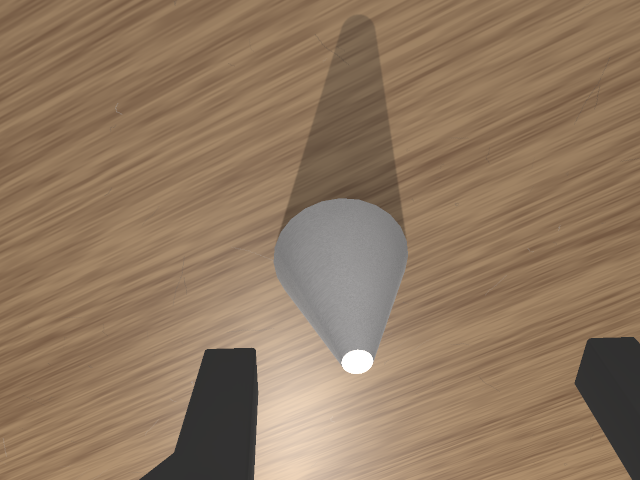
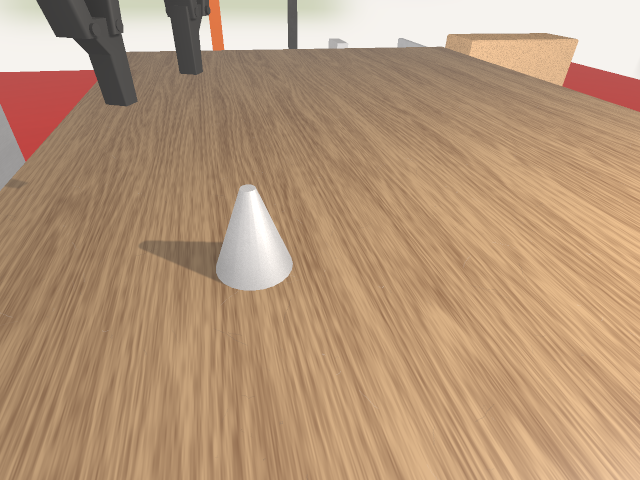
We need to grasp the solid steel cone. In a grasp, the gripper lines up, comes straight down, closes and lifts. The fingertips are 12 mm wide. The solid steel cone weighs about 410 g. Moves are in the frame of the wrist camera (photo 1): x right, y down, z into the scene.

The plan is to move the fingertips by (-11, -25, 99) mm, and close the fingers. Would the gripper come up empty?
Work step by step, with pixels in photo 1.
Open fingertips: (255, 236) and (428, 233)
Their height above the table: 16 mm
Way in: clear.
The fingers overlap it by 17 mm from their tips.
They meet a corner or a slope.
That's too steep for friction to hold.
Answer: Yes.
